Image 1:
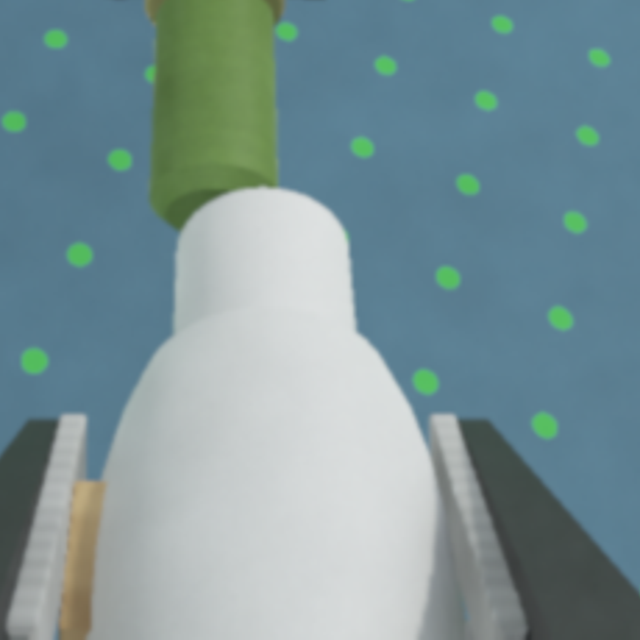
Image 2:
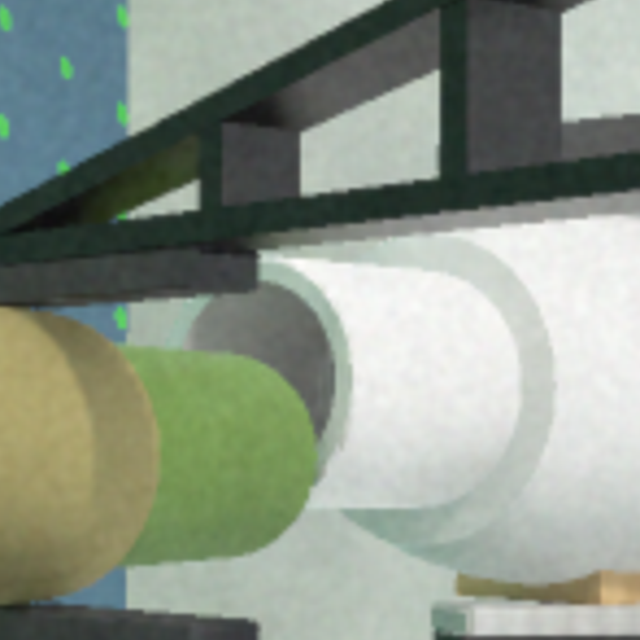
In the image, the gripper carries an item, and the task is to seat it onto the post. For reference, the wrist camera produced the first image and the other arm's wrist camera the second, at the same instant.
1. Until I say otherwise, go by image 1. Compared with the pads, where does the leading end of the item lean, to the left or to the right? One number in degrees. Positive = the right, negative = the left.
0
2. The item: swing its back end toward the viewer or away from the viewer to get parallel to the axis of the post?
away
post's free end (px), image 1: [213, 215]
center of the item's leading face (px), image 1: [262, 252]
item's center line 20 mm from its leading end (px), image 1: [265, 396]
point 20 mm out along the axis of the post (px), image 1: [212, 385]
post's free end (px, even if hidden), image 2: [231, 455]
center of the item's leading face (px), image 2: [252, 382]
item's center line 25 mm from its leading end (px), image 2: [453, 390]
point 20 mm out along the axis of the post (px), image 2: [335, 455]
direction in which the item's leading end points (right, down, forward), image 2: [-0.79, -0.01, -0.61]
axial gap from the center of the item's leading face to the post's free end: 4.5 mm
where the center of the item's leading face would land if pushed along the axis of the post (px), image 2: [227, 381]
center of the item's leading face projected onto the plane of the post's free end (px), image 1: [261, 216]
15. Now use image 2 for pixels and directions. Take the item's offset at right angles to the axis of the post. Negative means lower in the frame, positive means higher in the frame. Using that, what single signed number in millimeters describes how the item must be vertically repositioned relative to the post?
-5.4 mm
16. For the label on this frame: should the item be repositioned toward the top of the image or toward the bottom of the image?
Bottom
